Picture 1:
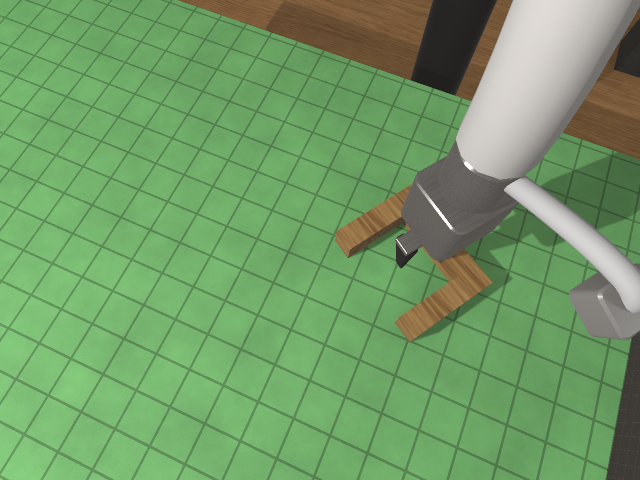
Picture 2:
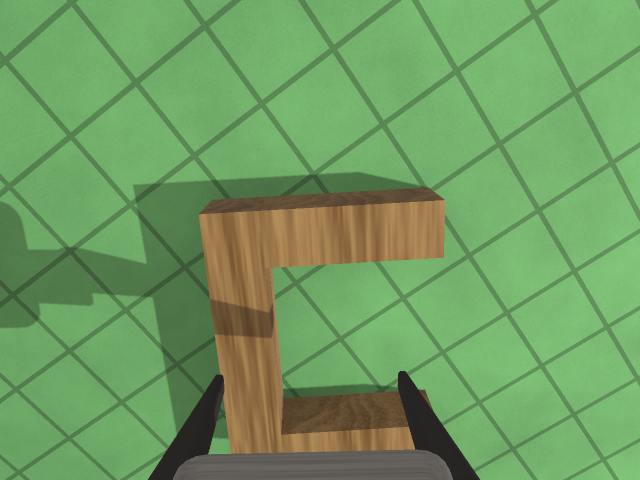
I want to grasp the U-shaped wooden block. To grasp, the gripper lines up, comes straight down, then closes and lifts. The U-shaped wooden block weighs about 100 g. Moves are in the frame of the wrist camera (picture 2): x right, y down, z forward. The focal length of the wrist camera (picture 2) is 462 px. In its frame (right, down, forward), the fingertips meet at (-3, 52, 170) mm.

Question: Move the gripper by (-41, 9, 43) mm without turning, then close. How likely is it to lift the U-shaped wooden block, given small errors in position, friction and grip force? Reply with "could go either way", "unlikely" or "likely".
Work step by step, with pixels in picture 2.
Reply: Open fingertips: (154, 373) and (294, 370)
Their height above the table: 14 mm
Way in: clear.
The fingers overlap it by 12 mm from their tips.
Width at the pads: 23 mm
Once gripped, the pads press on it head-on.
Weight: about 100 g
Center of mass: (305, 339), 29 mm horizontally from the middle of where it's gripped
The pads can hold that.
Answer: likely
